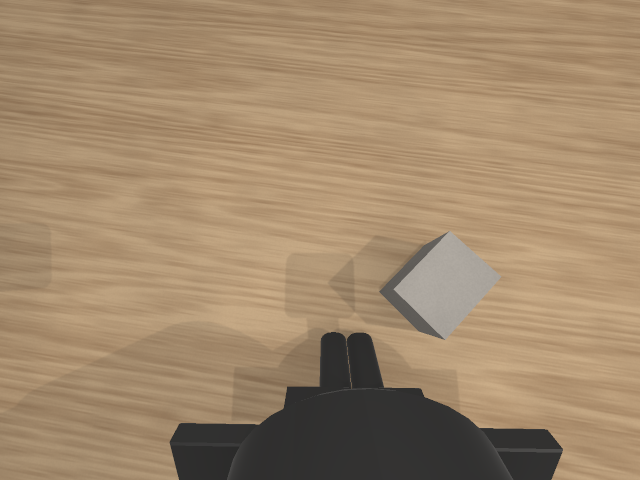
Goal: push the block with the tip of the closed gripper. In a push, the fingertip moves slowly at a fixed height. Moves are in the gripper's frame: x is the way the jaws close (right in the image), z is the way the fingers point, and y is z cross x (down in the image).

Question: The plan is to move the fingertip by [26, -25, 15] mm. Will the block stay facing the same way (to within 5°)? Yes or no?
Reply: No

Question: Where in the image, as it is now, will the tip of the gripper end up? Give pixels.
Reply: [397, 276]

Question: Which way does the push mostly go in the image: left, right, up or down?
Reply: up
